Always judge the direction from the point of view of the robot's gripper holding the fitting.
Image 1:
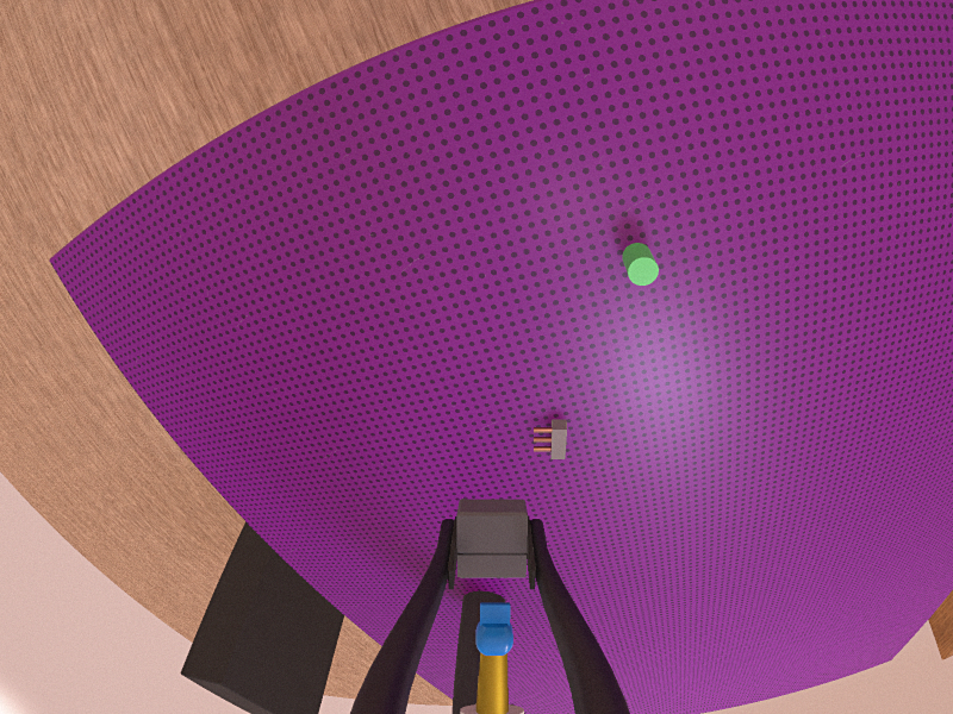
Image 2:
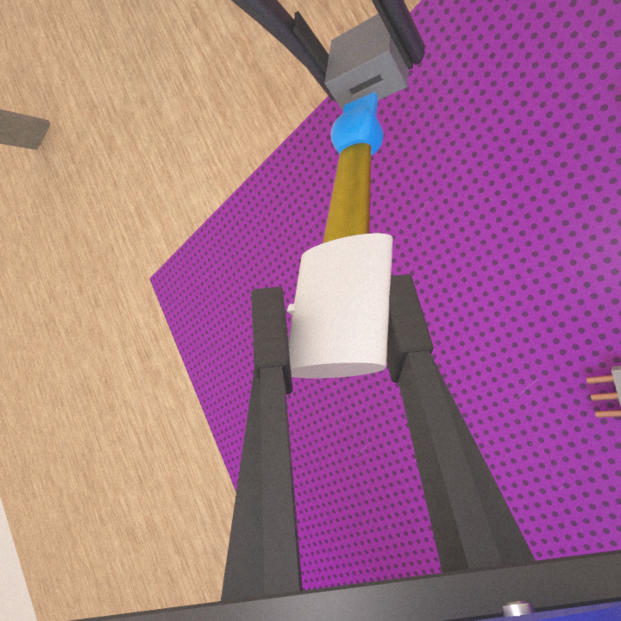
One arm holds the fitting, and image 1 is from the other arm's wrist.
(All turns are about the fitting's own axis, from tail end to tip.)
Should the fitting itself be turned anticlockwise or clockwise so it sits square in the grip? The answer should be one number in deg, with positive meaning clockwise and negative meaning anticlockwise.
32.3
